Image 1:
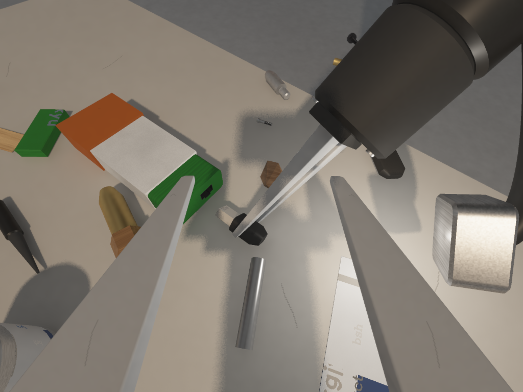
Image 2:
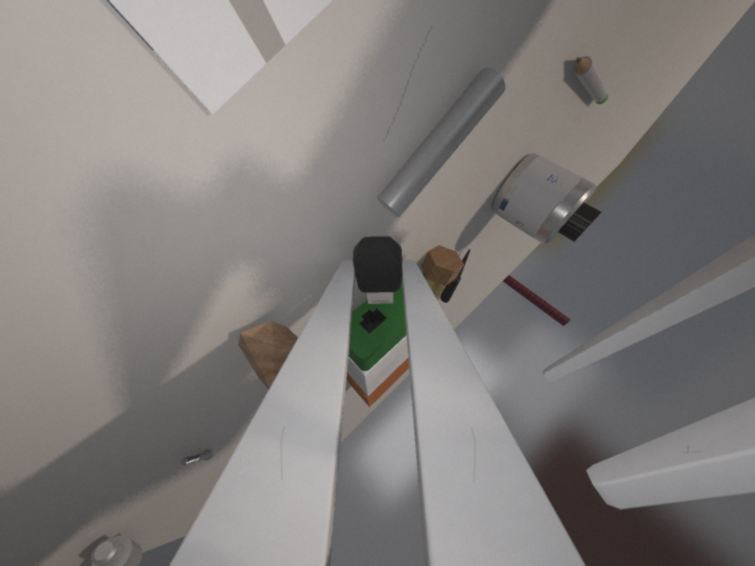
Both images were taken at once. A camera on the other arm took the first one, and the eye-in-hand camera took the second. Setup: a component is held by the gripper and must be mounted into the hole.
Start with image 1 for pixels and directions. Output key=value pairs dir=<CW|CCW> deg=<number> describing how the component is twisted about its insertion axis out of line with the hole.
dir=CW deg=43
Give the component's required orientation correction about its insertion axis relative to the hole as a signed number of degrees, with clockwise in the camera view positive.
-43°
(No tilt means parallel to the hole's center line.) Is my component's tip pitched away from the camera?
No.
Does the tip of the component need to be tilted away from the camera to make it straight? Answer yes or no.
yes
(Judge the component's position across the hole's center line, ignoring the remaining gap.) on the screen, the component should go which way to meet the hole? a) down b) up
b
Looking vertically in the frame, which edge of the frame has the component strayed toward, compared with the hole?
The bottom edge
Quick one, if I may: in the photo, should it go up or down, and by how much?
Up, 4.9 mm
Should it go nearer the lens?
No
